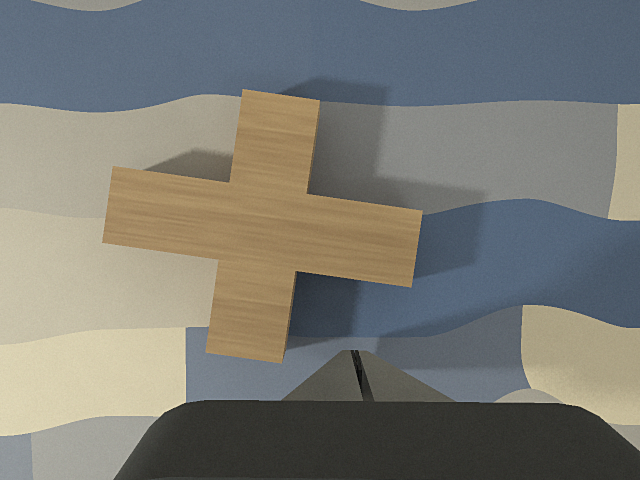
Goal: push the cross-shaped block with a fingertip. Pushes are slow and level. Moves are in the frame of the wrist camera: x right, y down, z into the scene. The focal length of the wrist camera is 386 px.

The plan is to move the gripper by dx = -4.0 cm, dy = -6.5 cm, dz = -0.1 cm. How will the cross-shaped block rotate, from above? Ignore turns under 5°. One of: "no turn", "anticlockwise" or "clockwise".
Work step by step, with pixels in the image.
The push goes from (353, 365) to (254, 207).
In the image, it goes mostly up.
The center of mass is at (265, 227).
The push's line passes through the center of mass.
Pushing up, through the center of mass, slides it with almost no turn.
Answer: no turn

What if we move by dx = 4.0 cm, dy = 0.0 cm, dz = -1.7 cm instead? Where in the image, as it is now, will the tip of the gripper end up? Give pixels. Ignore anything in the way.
(465, 379)
